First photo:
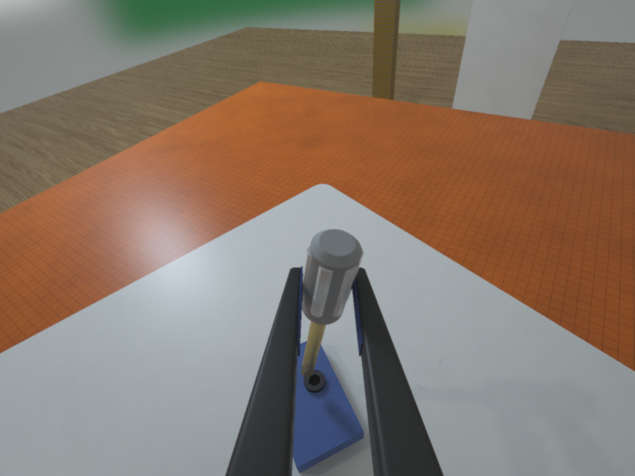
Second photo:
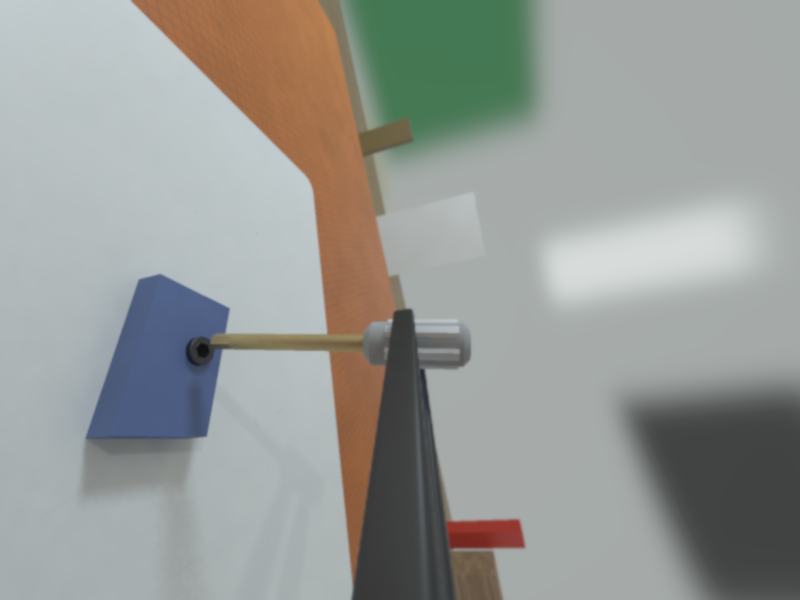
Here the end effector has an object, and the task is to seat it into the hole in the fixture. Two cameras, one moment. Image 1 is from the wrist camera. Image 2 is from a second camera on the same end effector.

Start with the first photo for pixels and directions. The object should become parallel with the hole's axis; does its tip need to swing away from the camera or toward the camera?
Toward

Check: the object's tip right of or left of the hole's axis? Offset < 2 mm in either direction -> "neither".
Left

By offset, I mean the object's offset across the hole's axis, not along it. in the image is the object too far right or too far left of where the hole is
too far left

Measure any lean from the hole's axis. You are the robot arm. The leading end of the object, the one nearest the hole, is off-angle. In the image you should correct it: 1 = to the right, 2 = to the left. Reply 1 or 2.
1

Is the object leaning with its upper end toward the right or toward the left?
Its upper end is leaning toward the right.

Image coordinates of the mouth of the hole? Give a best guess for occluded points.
[314, 380]

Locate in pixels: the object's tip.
[306, 372]

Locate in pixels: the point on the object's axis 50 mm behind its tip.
[315, 334]

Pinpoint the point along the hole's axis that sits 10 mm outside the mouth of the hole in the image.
[312, 373]

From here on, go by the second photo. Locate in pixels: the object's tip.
[215, 341]

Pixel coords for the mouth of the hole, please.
[203, 350]

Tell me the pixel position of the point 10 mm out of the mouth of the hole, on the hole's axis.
[219, 347]

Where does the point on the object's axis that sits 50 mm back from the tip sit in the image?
[314, 342]

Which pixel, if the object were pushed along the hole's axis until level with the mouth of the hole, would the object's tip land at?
[198, 344]

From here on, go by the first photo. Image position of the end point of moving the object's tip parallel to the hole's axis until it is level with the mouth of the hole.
[308, 379]

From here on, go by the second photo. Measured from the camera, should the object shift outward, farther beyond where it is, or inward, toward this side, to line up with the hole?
Outward

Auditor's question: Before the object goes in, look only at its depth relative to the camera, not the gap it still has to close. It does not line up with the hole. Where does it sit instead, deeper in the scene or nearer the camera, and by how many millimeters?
Nearer the camera, 2.0 mm
